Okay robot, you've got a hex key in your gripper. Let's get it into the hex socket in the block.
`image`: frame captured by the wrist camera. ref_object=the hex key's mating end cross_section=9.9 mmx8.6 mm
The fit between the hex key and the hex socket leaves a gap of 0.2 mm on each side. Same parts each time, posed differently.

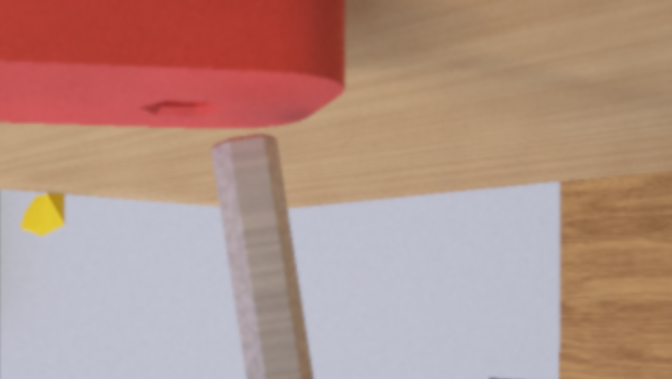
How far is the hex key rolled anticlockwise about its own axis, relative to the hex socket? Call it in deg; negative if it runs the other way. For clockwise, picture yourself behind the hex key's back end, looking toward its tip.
7
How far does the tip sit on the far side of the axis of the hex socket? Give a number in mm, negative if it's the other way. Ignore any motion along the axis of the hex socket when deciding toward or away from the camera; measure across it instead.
-2.7
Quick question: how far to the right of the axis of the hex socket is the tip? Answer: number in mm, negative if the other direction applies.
9.1
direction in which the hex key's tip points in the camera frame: [-0.15, -0.99, -0.02]

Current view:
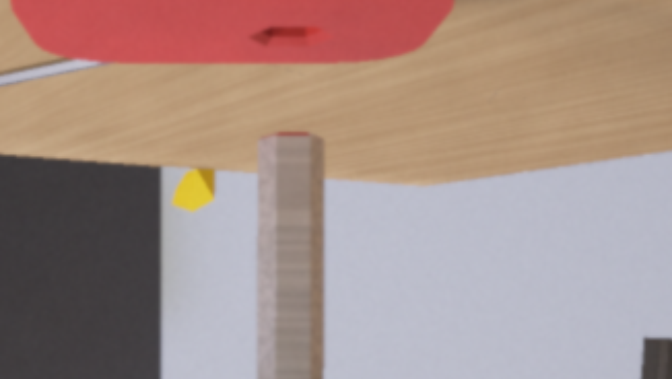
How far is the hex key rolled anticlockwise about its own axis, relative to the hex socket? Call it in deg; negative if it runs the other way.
0
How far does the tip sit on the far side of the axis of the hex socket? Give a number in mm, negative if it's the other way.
0.0
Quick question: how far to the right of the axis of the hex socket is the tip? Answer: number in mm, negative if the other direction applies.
0.0
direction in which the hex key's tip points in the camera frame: [0.00, -1.00, -0.01]
